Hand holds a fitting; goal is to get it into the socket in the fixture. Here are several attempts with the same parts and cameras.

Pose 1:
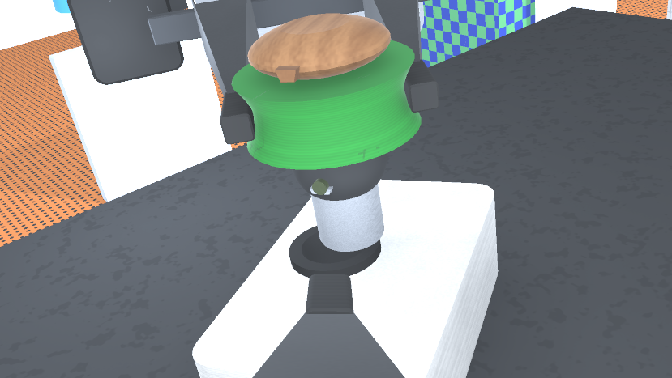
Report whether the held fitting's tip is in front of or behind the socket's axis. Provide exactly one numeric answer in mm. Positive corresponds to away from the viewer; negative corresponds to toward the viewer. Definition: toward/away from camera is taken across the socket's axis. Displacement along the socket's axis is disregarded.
0.4
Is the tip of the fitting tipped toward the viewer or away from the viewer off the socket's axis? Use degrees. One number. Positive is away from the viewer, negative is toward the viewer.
0
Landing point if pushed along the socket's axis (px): x=353, y=240

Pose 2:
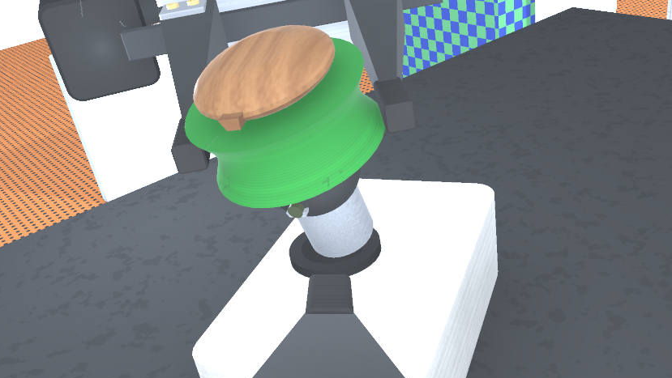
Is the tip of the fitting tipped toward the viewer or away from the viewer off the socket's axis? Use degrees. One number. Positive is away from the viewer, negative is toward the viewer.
9
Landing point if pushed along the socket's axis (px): x=344, y=242
